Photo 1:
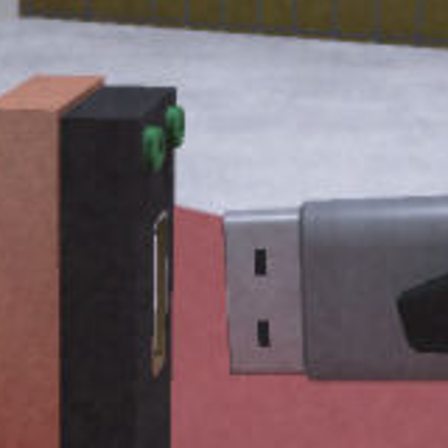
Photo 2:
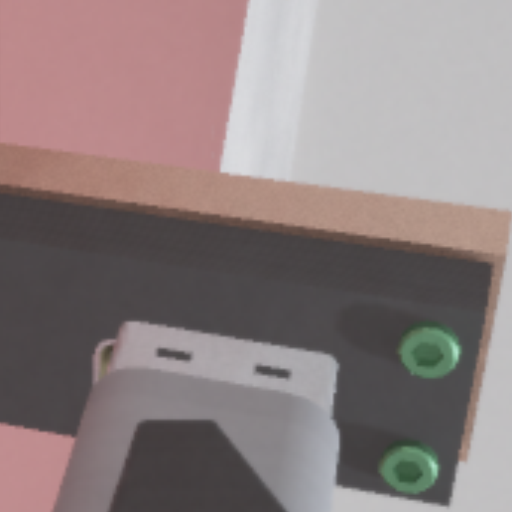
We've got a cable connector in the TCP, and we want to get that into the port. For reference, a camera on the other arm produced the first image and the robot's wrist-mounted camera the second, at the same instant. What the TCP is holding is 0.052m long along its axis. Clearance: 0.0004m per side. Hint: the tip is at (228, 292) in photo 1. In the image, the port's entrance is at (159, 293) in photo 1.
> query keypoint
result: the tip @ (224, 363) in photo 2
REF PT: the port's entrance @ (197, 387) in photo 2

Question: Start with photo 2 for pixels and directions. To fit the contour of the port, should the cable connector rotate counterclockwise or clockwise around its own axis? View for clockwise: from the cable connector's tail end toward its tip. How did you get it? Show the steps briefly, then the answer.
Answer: Across its tip, its midline runs from (117, 345) to (334, 382)
Matched to the port, that would run from (117, 350) to (335, 377)
So it's rolled about 4° clockwise
So: counterclockwise
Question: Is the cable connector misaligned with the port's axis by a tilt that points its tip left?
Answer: yes
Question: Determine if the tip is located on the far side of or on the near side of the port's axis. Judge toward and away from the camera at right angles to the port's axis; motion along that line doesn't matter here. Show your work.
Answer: Photo 2: tip at (224, 363), port at (197, 387)
Photo 1: tip at (228, 292), port at (159, 293)
Let g be the gap along the axis, d the offset away from photo 2's camera, and s the offset to the right in photo 2
s ≈ 1.9 mm
In photo 2 it looks -3.6 mm out along the axis: 0.57 g + 0.82 d - 0.01 s = -3.6
In photo 1 it looks 10.0 mm out along the axis: 0.98 g + 0.19 d - 0.01 s = 10.0
Solving: g = 12.8 mm, d = -13.3 mm
So: near side
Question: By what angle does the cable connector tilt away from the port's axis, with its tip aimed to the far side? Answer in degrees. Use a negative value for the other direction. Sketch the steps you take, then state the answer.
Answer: If it were straight, the cable connector would be seen about 33° from end-on
It's seen about 37° from end-on
Its tail end leans 37 - 33 = 4° to the far side, so its tip points to the near side
So: -4
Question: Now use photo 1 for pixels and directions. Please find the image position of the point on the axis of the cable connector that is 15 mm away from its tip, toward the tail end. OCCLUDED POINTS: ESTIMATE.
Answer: (333, 290)
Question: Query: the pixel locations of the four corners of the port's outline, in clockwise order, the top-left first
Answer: (166, 212), (164, 358), (153, 376), (155, 225)
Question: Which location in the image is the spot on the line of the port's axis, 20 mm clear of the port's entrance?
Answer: (288, 303)
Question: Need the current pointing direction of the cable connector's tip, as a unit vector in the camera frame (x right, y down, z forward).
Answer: [-0.94, 0.03, 0.34]
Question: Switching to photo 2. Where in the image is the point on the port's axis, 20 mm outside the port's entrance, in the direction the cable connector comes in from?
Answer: (160, 479)
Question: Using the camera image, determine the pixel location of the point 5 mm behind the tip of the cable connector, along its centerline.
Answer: (218, 390)
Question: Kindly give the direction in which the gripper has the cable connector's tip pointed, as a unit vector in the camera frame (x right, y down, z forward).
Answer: [0.26, -0.59, 0.76]
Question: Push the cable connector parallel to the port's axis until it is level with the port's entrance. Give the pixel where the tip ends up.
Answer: (245, 308)
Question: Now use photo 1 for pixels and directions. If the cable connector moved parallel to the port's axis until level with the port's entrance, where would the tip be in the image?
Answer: (143, 286)
